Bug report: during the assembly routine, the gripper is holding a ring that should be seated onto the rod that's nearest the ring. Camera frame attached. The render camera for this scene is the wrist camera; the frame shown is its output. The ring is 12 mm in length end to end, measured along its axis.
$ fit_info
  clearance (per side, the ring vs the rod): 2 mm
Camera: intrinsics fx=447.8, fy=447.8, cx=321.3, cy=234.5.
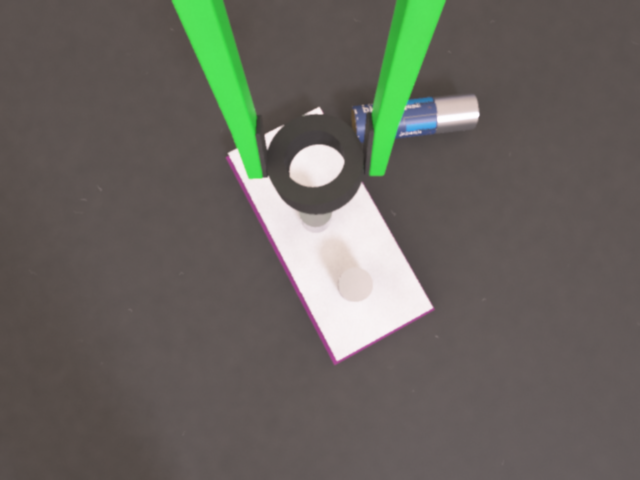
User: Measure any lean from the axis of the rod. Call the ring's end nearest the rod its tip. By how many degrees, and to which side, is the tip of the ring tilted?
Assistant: 6° to the right

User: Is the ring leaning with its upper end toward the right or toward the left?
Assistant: Its upper end is leaning toward the left.

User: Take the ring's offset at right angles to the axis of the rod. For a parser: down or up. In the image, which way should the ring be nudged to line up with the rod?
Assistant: down

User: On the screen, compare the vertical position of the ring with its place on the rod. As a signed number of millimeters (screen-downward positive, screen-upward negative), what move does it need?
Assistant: +1.9 mm

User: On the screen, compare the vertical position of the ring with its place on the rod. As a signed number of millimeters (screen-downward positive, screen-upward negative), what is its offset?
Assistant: -1.9 mm

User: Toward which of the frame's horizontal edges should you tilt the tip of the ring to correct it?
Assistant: Toward the top edge

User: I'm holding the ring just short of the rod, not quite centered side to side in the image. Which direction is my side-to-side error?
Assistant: Rightward.
